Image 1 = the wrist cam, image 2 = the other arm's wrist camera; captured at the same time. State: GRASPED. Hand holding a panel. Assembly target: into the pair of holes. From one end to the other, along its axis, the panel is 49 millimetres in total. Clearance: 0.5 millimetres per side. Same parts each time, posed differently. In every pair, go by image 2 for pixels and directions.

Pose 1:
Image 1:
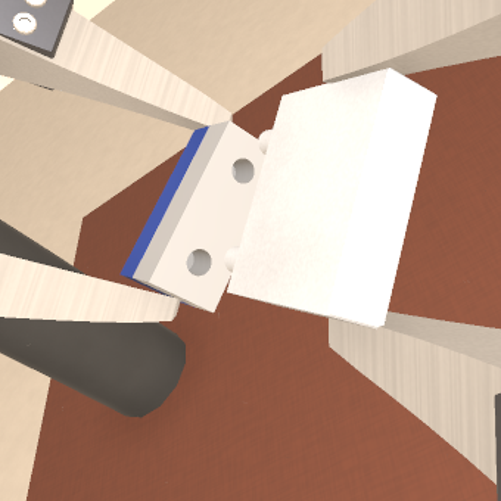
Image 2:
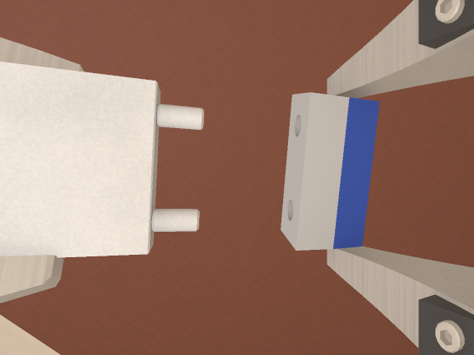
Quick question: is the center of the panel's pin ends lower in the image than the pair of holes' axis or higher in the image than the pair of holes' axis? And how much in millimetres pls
Lower, 1.6 mm
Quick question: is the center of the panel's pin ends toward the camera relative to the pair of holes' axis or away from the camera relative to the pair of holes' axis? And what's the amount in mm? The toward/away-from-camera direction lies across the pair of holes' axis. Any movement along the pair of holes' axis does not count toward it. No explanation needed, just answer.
Toward, 7.7 mm
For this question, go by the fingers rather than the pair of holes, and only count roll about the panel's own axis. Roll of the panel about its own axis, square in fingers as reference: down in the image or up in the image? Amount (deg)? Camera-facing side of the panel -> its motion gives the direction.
Down, 19°
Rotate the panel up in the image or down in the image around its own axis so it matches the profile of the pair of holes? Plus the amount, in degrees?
Down, 10°
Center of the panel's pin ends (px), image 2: (201, 169)
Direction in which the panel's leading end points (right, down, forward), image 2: [0.93, 0.04, 0.37]

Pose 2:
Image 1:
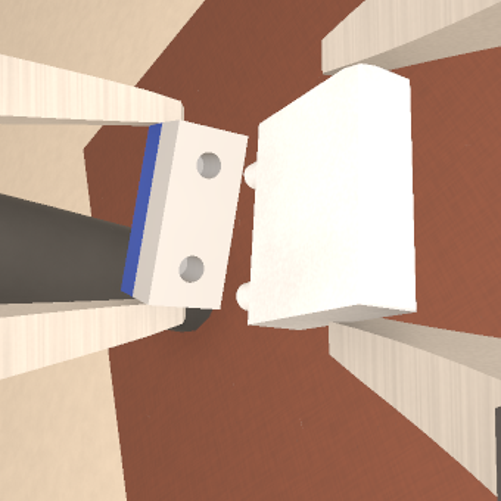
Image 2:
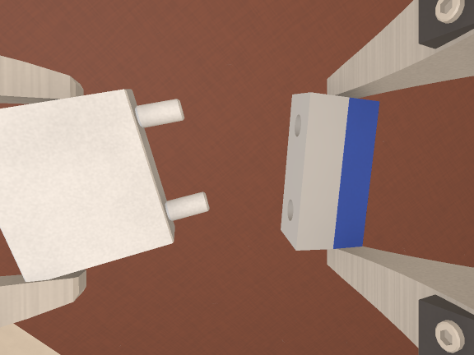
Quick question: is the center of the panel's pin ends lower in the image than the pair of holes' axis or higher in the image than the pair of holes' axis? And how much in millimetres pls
Higher, 2.1 mm
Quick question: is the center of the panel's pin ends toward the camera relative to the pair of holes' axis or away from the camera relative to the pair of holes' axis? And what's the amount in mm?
Toward, 0.9 mm
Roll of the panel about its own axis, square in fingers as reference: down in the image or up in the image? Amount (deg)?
Down, 13°
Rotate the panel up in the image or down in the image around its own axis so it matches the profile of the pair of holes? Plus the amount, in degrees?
Up, 3°
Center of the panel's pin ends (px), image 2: (195, 156)
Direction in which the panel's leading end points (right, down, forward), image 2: [0.92, -0.25, 0.31]

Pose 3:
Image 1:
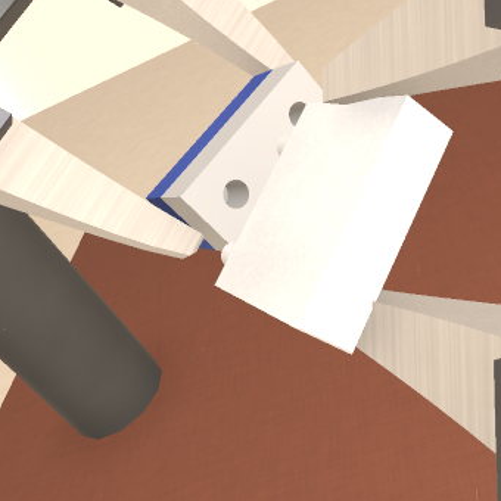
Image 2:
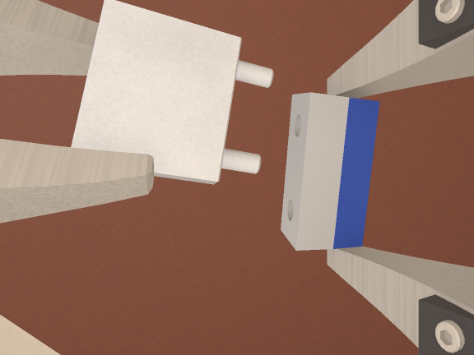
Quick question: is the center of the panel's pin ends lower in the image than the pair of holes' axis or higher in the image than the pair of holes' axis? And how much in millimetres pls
Higher, 15.2 mm
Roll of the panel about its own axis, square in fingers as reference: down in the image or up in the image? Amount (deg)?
Down, 29°
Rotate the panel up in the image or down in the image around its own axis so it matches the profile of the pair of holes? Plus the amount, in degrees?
Down, 15°
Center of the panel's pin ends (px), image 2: (265, 120)
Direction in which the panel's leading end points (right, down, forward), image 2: [0.91, 0.16, 0.37]

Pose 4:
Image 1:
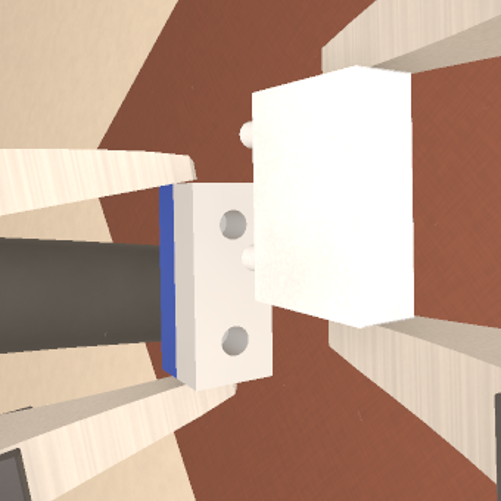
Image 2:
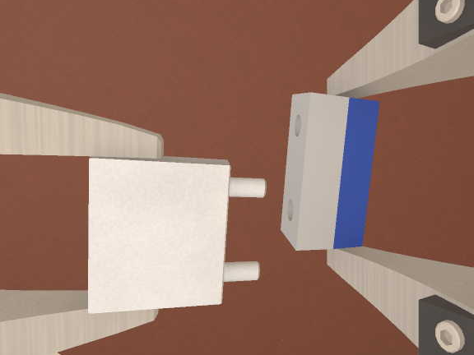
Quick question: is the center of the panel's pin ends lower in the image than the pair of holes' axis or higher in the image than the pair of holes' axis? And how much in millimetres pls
Lower, 21.0 mm
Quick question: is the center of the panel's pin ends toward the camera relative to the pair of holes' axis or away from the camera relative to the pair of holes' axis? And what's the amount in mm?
Away, 5.5 mm
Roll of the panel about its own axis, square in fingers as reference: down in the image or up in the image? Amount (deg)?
0°
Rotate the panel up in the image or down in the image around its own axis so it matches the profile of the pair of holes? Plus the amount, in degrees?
0°
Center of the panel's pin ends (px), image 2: (261, 230)
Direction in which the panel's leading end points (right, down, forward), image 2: [0.94, 0.05, 0.34]
